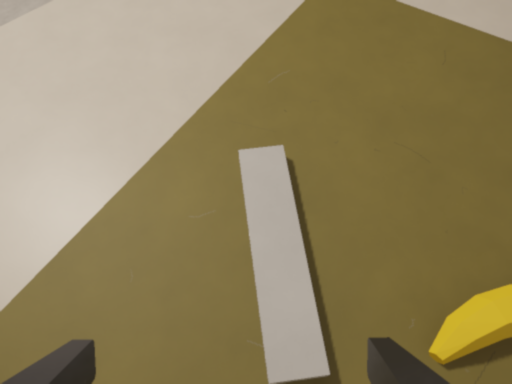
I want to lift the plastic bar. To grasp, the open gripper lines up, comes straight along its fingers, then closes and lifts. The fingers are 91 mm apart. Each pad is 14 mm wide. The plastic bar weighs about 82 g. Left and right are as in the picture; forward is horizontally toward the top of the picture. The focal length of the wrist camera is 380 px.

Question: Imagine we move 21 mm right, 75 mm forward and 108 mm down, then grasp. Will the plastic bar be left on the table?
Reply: Yes

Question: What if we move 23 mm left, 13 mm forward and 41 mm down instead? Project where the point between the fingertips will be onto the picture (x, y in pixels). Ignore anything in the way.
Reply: [185, 335]

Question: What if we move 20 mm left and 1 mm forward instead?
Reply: [170, 354]
